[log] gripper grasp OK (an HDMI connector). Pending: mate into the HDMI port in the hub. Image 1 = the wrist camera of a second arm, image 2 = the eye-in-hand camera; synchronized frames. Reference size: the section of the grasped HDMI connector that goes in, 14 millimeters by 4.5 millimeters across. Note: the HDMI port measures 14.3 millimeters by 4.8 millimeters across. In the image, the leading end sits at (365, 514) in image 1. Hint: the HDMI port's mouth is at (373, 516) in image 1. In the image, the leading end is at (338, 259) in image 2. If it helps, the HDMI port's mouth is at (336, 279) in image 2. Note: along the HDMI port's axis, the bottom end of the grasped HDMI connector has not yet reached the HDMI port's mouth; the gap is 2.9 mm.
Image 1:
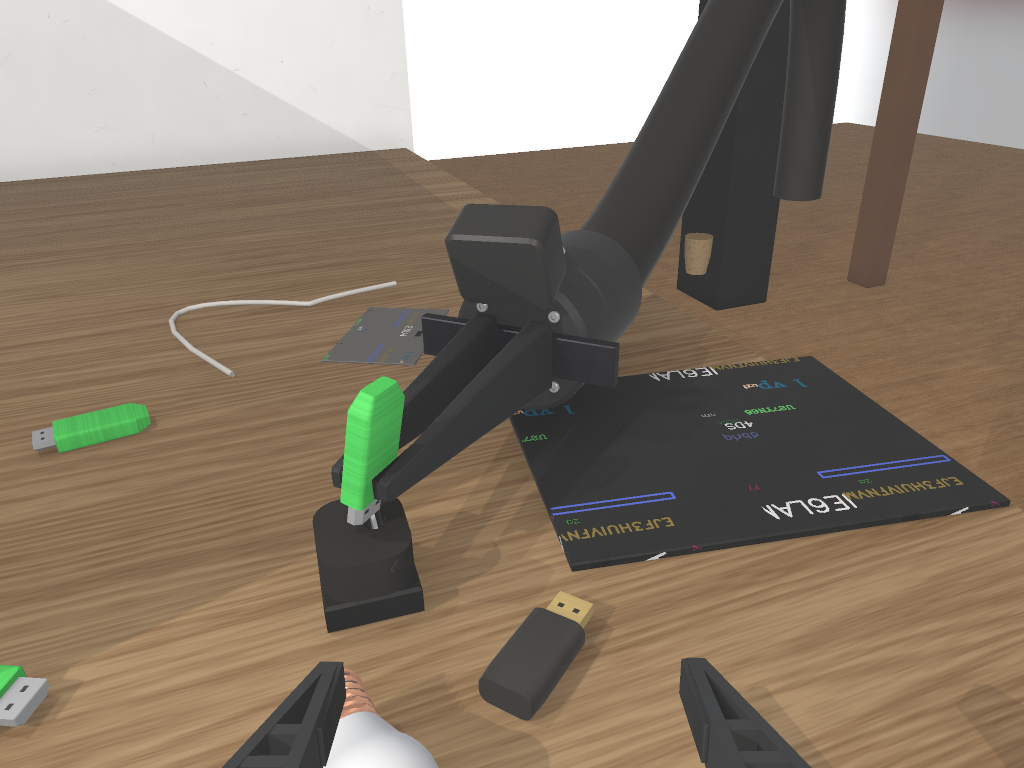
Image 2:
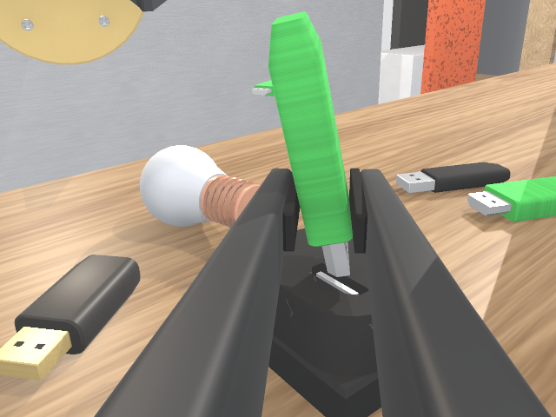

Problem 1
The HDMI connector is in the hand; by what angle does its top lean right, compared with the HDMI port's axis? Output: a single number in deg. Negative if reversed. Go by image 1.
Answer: 10
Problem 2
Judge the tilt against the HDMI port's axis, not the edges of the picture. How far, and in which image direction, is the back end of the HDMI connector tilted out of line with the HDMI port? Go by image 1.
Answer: 10° to the right
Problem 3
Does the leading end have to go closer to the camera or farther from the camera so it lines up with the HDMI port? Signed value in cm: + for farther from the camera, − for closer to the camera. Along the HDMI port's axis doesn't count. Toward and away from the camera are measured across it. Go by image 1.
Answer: 0.2
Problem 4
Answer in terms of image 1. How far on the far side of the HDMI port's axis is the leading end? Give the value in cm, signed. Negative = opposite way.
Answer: -0.2
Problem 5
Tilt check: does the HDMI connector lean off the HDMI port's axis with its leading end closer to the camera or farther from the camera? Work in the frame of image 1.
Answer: Farther
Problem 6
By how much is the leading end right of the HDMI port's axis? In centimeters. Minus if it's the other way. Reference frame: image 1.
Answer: -0.2
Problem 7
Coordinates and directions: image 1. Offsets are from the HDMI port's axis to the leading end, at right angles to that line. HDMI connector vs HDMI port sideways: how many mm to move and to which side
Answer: 2 mm, right
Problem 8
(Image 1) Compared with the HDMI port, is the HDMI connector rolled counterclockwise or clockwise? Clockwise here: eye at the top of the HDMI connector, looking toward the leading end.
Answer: Clockwise
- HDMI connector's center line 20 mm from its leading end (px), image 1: (370, 464)
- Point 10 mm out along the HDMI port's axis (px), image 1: (370, 491)
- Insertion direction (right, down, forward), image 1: [0.03, 0.89, 0.45]
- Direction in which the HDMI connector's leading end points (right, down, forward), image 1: [-0.17, 0.86, 0.48]
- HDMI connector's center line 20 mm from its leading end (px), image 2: (320, 172)
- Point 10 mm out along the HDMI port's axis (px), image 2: (337, 235)
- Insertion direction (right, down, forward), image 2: [0.02, 0.92, 0.39]
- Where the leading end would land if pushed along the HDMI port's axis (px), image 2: (337, 271)
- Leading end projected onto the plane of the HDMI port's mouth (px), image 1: (366, 521)
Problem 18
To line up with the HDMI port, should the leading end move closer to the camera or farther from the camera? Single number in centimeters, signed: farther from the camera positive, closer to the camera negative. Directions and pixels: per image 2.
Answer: -0.3
